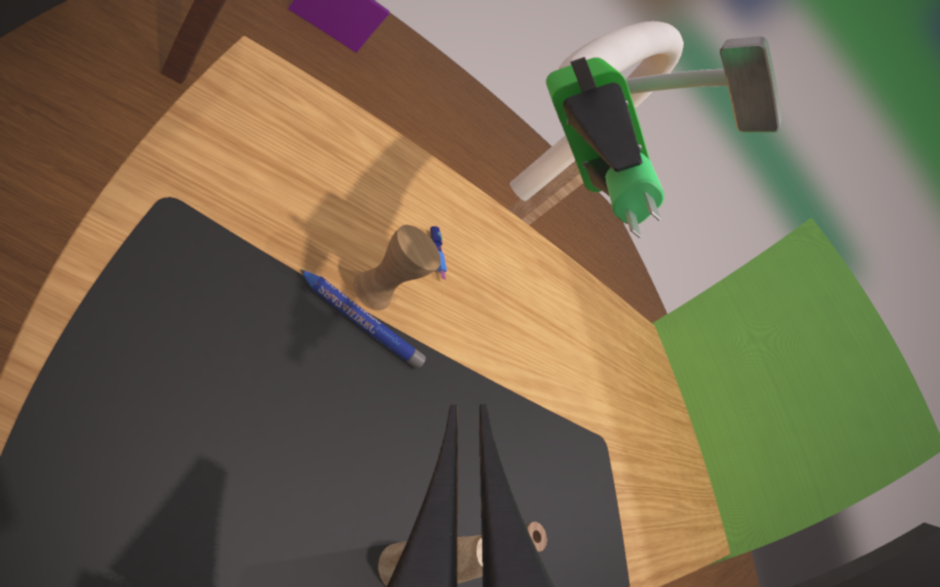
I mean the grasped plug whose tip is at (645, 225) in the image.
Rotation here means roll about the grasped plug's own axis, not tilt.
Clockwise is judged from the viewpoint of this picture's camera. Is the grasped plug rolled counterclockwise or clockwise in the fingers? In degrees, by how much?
counterclockwise, 31°
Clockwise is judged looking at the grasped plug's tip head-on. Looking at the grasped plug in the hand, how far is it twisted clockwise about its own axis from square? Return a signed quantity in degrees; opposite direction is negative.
-31
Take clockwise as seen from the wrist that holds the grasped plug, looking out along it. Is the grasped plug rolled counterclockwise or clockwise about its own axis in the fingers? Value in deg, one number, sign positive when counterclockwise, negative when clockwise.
-31
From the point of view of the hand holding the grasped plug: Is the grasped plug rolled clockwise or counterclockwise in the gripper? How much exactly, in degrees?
clockwise, 31°
